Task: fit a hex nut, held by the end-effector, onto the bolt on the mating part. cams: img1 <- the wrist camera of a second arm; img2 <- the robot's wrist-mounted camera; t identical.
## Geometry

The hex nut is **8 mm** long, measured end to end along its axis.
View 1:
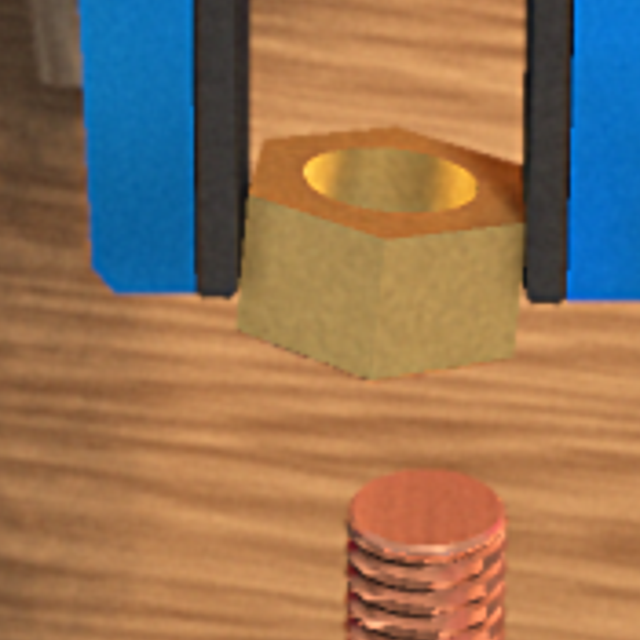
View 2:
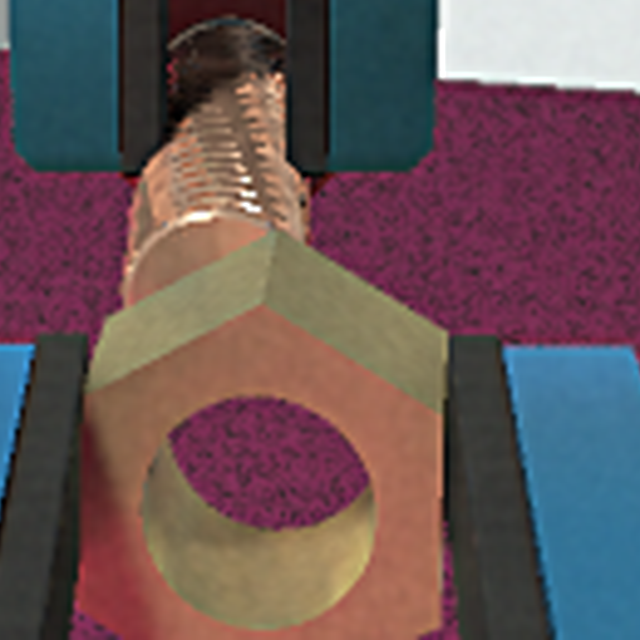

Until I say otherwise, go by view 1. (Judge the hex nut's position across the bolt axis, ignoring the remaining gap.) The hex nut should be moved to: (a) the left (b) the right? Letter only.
b
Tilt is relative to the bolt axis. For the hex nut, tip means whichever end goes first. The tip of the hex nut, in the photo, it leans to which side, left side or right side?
left
